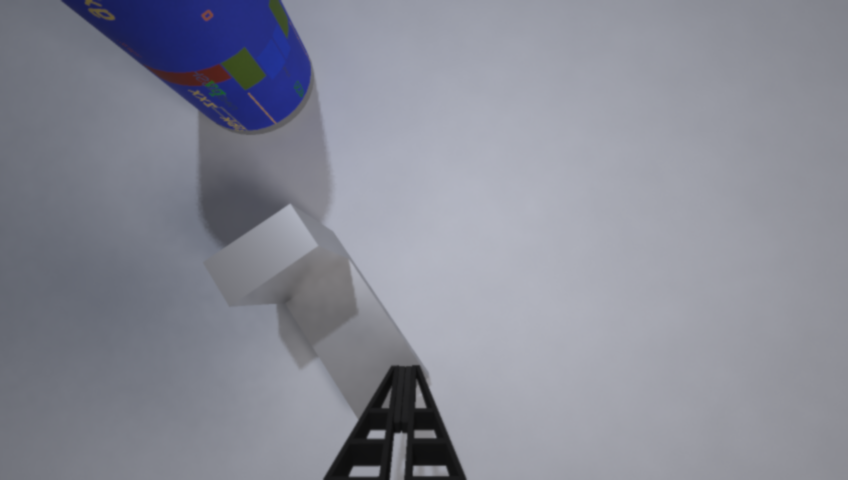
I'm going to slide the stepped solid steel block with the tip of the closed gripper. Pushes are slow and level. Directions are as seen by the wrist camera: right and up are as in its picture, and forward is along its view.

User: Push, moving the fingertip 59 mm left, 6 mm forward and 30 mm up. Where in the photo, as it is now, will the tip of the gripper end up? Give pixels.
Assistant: (263, 292)

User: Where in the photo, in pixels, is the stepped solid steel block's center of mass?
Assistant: (318, 292)

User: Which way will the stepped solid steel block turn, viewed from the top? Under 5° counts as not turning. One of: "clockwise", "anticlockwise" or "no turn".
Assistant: clockwise
